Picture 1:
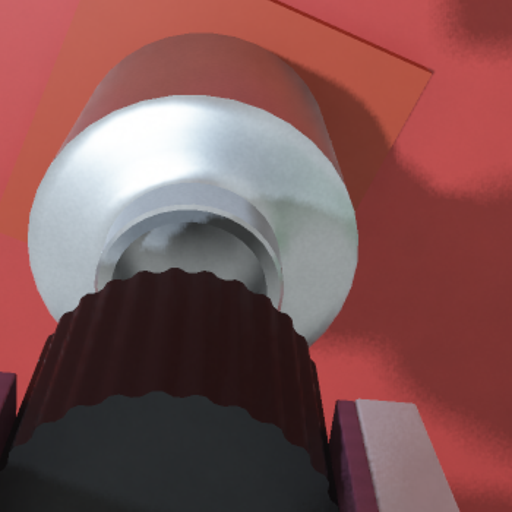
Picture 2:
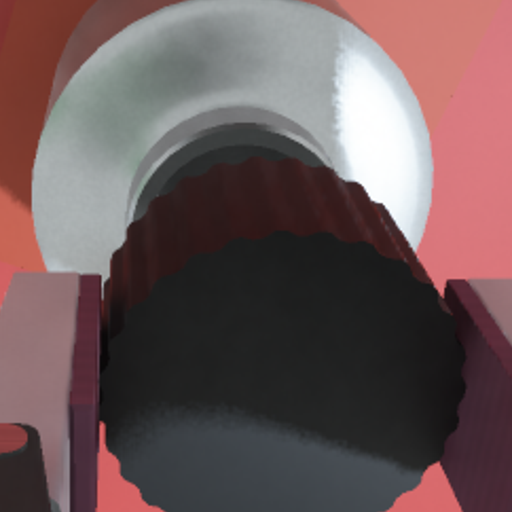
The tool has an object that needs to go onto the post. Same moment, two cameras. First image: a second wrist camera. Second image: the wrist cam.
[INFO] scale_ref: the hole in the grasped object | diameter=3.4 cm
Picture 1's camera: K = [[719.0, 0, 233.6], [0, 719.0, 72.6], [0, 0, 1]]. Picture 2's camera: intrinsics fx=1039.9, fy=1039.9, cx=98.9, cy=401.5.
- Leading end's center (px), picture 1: (177, 391)
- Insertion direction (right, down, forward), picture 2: [0.02, -0.51, 0.86]
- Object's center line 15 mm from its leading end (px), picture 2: (271, 365)
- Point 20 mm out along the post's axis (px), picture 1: (180, 370)
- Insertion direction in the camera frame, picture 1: [0.00, -0.29, 0.96]
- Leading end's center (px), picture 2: (257, 308)
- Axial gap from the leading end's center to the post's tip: 24.7 mm
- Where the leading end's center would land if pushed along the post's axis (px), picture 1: (188, 291)
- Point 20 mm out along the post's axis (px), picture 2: (252, 291)
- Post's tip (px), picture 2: (238, 235)
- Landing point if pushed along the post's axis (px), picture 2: (238, 236)
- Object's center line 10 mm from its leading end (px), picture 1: (171, 447)
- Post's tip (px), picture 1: (188, 291)
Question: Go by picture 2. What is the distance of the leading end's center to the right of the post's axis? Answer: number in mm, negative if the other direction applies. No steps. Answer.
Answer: 0.1
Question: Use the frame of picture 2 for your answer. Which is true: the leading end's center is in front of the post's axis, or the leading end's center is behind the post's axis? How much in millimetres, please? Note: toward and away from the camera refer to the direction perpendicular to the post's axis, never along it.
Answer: 0.2 mm behind
